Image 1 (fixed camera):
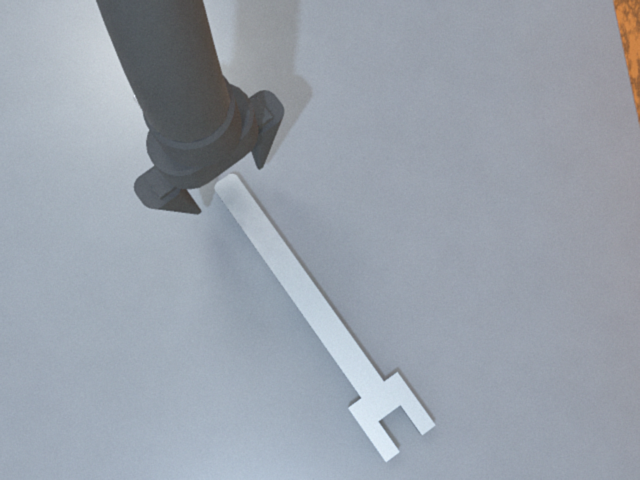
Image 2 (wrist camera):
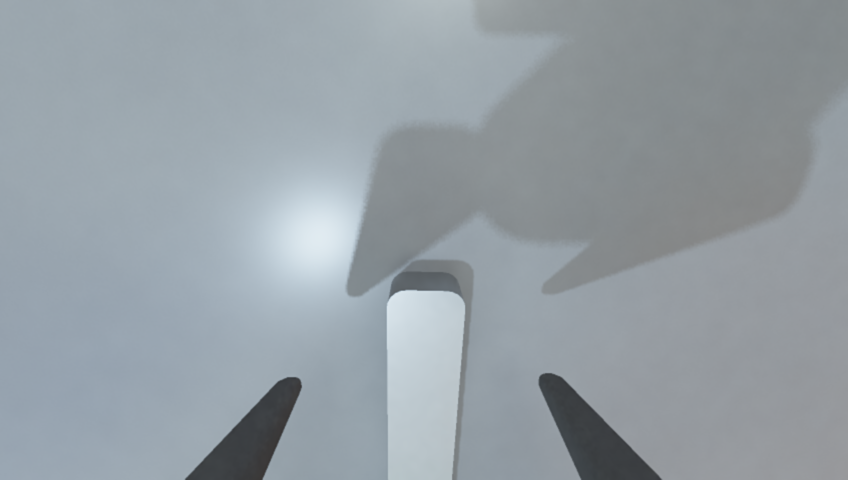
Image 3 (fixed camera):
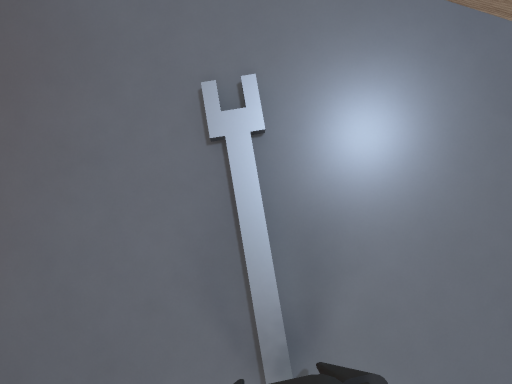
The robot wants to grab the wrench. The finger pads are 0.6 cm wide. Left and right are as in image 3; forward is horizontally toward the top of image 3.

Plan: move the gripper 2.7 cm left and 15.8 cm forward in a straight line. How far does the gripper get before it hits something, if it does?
All the way
